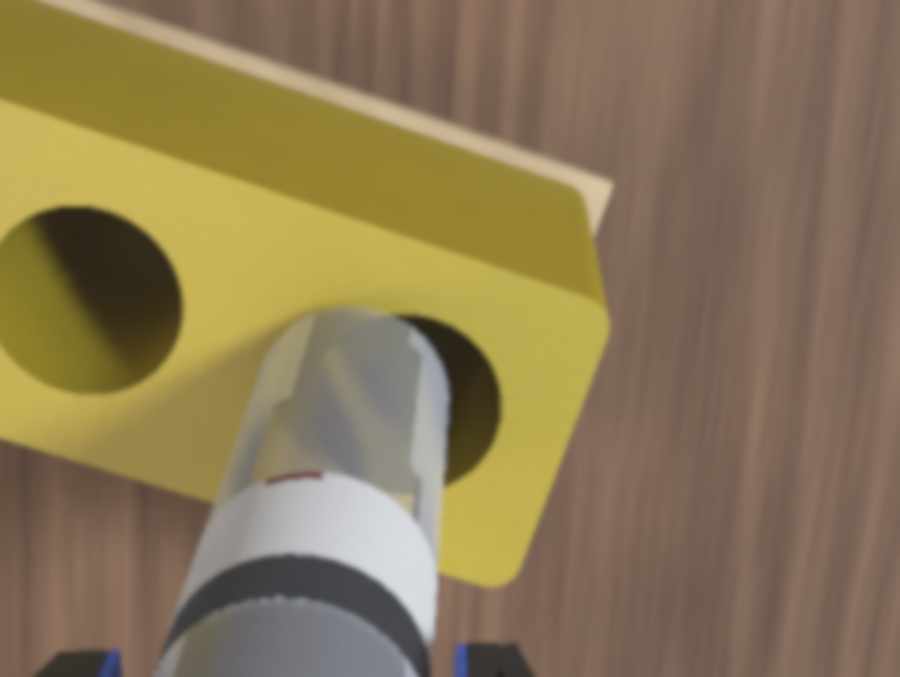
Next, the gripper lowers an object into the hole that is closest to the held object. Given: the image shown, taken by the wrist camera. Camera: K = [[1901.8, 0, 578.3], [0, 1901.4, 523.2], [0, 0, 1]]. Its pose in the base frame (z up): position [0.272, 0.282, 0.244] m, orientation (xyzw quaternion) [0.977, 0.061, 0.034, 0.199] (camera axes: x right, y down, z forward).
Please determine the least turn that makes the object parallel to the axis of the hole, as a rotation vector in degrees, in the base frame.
[0, 0, 0]
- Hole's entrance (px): (406, 405)
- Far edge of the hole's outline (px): (391, 493)

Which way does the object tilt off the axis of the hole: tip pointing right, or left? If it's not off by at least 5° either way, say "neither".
neither
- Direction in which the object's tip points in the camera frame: [-0.04, -0.39, 0.92]
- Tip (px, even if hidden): (353, 394)
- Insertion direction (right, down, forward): [-0.04, -0.39, 0.92]
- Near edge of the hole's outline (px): (421, 315)

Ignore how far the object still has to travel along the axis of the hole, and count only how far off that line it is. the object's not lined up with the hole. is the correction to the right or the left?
to the right
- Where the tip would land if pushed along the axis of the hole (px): (355, 388)

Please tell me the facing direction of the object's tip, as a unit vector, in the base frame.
[0.00, 0.00, -1.00]

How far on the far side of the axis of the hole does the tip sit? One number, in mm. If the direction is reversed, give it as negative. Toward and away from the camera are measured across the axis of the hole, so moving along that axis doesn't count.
-1.0

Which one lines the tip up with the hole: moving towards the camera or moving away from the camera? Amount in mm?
Away, 1.0 mm

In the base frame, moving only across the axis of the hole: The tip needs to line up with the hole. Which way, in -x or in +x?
+x
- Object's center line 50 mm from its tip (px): (312, 602)
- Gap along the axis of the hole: 1.9 mm
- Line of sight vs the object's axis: 20°
